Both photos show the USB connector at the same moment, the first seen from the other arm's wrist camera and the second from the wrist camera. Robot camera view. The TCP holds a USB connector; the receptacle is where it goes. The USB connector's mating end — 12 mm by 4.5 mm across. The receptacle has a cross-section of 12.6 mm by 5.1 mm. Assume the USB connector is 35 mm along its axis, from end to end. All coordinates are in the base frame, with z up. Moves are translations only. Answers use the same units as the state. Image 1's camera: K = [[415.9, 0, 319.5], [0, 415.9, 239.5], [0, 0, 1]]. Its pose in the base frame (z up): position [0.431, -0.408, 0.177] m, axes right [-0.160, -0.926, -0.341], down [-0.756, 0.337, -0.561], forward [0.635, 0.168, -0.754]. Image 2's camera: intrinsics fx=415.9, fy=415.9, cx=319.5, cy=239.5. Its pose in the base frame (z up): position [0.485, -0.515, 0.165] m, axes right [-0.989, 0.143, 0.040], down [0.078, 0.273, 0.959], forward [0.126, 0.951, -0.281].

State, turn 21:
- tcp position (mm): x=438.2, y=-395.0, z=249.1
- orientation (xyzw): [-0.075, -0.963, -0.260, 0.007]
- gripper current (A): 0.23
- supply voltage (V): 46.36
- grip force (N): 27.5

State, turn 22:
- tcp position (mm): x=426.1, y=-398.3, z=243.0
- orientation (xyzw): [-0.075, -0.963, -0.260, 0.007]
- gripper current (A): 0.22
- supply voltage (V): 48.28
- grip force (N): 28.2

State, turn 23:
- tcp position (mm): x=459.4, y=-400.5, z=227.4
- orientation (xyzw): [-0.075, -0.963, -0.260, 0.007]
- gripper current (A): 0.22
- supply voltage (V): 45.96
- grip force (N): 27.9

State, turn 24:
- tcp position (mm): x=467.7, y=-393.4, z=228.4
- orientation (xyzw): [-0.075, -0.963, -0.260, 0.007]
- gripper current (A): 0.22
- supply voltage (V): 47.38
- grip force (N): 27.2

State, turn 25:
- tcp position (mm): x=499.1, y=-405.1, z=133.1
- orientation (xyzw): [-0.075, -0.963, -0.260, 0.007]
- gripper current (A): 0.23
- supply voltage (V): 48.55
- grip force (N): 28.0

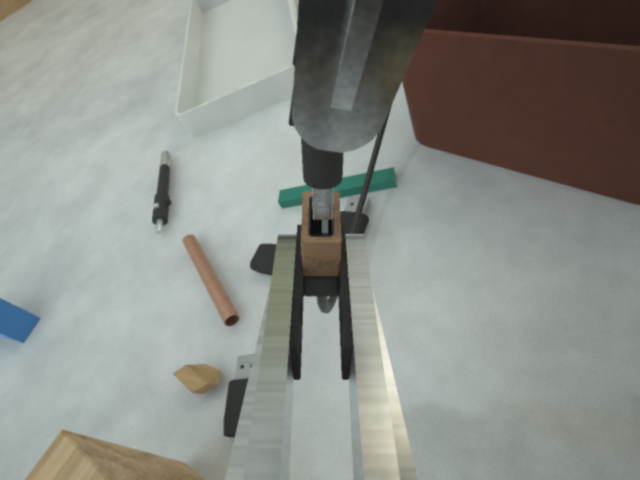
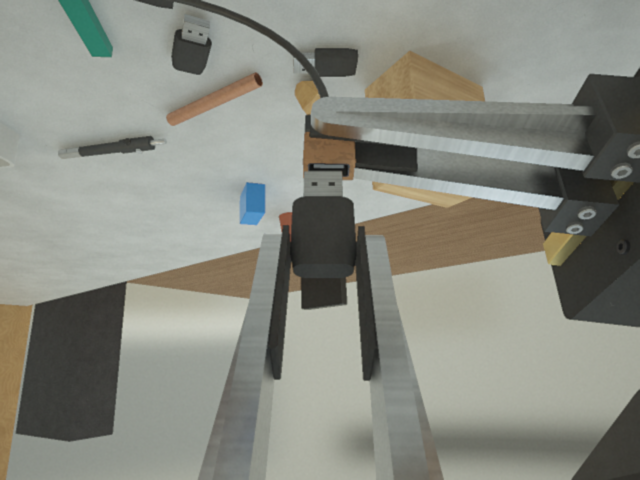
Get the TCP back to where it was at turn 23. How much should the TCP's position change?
x=-39.7, y=4.6, z=94.3
